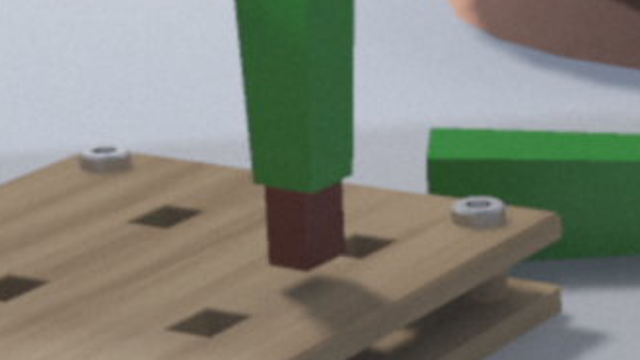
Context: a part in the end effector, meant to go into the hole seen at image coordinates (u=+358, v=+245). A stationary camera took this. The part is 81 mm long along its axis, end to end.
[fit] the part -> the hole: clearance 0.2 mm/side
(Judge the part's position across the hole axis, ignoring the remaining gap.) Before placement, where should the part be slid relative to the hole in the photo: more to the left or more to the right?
It should be slid more to the right.
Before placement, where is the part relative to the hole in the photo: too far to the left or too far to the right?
It's too far to the left.
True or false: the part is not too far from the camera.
True
